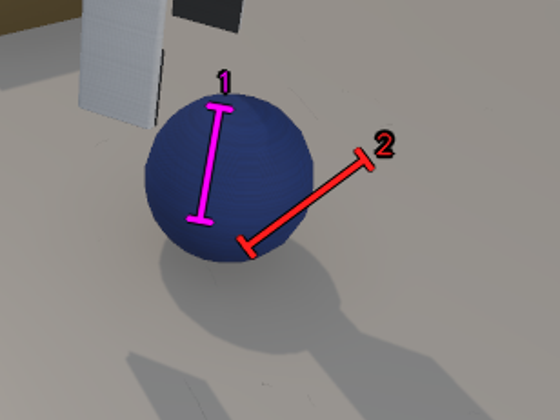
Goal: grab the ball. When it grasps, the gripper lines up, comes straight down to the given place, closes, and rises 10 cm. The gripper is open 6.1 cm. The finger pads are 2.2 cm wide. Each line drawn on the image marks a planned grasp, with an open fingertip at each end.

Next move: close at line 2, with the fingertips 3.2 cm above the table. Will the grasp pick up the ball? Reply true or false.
false
